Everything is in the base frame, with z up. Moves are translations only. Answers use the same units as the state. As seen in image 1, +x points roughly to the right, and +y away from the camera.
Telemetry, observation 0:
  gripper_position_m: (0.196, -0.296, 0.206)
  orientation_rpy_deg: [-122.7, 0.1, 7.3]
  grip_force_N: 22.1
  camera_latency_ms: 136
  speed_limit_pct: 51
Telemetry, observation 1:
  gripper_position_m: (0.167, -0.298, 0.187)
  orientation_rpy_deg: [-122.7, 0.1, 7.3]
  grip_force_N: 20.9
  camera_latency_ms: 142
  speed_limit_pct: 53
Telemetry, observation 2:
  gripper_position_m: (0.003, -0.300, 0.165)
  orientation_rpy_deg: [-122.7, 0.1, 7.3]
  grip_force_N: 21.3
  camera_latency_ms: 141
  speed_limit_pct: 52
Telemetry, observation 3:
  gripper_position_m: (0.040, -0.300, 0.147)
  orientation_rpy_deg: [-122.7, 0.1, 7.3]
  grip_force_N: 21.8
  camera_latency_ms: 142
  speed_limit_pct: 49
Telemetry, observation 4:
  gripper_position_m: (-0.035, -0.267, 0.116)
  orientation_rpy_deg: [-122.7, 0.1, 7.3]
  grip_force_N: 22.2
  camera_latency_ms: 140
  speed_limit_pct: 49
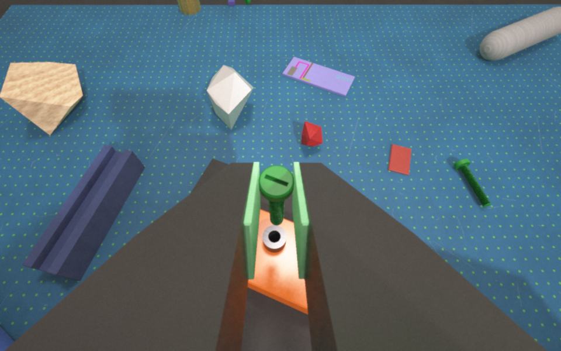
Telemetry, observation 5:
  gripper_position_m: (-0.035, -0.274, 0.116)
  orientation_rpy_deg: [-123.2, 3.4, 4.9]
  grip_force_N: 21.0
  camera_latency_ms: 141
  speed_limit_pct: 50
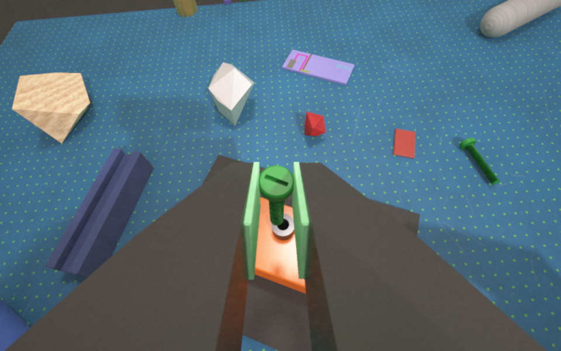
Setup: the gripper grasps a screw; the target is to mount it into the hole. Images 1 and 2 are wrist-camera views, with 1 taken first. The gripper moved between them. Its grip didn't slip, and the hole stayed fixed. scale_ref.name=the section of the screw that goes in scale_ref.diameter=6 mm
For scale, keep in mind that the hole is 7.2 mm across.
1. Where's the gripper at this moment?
(-0.035, -0.274, 0.116)

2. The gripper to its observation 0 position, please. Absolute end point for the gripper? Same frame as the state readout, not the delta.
(0.196, -0.296, 0.206)

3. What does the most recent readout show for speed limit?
50%

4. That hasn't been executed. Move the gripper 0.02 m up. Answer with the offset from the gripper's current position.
(0.000, 0.000, 0.020)
